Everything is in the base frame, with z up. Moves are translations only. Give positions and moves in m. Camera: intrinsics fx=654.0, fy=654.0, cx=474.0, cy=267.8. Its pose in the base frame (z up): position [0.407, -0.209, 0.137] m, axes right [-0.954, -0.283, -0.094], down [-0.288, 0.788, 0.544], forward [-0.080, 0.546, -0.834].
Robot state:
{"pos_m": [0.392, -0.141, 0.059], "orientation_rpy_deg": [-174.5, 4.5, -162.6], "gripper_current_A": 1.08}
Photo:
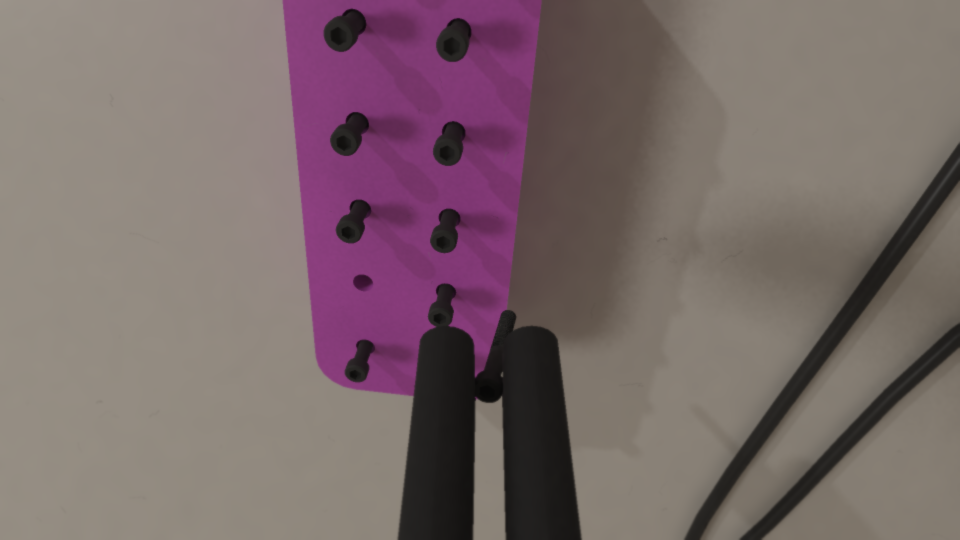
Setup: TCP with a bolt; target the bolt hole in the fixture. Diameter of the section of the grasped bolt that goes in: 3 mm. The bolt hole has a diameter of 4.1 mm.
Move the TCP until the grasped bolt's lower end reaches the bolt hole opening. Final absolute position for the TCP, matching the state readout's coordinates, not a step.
[0.420, -0.132, 0.051]
